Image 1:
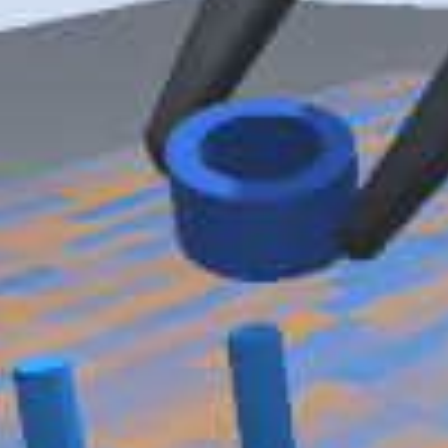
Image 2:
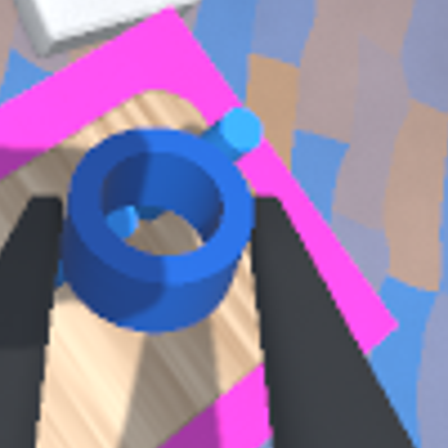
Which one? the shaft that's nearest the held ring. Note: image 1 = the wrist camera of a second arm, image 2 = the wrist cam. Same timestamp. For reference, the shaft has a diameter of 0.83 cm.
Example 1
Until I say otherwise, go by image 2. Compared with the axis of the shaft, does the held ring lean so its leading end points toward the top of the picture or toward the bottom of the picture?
down
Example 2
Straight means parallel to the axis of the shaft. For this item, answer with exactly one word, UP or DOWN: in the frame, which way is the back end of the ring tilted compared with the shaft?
UP
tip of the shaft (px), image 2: [113, 217]
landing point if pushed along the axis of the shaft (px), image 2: [118, 273]
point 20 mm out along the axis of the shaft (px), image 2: [156, 183]
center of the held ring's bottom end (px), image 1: [269, 228]
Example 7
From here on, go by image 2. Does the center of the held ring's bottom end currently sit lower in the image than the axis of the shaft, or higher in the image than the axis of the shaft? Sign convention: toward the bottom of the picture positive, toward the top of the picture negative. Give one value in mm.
+9.7
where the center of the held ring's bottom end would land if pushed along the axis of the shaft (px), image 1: [279, 311]
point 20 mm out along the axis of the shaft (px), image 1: [236, 204]
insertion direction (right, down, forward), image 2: [-0.38, 0.35, 0.86]
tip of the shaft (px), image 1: [253, 331]
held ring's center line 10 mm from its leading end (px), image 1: [264, 174]
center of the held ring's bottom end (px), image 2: [147, 254]
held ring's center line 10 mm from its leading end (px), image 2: [157, 220]
